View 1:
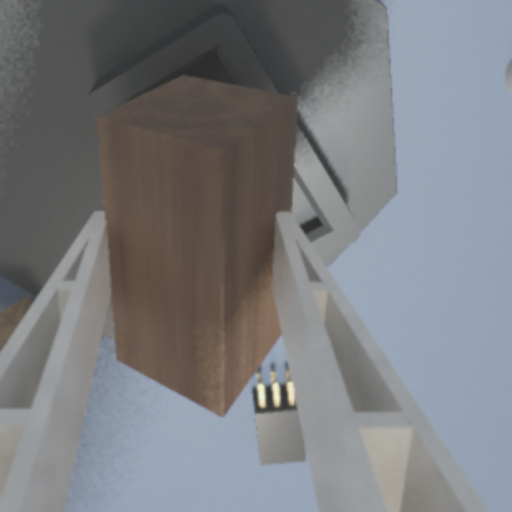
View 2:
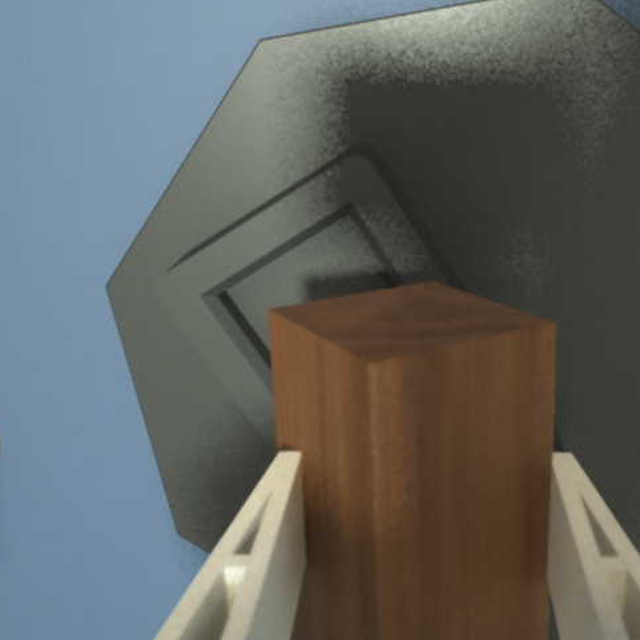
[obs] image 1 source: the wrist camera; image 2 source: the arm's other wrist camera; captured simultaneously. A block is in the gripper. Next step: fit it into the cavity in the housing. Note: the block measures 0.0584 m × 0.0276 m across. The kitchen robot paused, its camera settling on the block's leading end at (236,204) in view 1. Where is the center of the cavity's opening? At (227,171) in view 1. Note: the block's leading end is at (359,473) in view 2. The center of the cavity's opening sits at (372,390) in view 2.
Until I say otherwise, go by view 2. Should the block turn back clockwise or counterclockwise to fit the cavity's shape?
counterclockwise
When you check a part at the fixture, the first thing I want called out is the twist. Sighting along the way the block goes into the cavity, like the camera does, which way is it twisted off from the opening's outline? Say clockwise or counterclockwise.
clockwise
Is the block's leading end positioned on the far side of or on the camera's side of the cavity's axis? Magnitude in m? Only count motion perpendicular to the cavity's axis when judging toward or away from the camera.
Far side, 0.0031 m
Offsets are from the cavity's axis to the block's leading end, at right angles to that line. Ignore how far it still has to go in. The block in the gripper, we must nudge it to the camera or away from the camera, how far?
To the camera, 3.1 mm.
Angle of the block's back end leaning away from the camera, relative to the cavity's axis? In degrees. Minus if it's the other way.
-10
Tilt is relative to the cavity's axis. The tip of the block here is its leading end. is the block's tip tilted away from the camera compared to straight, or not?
yes
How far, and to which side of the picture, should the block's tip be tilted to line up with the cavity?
32° to the right
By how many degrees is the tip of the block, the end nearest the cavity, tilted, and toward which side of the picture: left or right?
32° to the left
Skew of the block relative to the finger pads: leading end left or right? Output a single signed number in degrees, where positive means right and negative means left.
-33
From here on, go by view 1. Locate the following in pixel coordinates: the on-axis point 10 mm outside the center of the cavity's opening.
(230,187)
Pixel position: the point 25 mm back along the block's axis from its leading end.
(174,260)
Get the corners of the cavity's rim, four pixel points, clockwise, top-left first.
(124,110), (216,54), (324,228), (237,273)
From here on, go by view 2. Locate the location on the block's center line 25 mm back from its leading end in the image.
(451,543)
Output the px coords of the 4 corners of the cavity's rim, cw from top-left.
(214,299), (347,216), (520,477), (393,544)
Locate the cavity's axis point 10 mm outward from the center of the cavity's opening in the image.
(368,414)
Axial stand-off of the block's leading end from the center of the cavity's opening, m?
0.0252 m
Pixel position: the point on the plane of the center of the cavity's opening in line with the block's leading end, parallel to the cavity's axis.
(370,406)
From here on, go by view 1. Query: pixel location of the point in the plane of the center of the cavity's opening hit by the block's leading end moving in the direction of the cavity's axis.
(229,161)
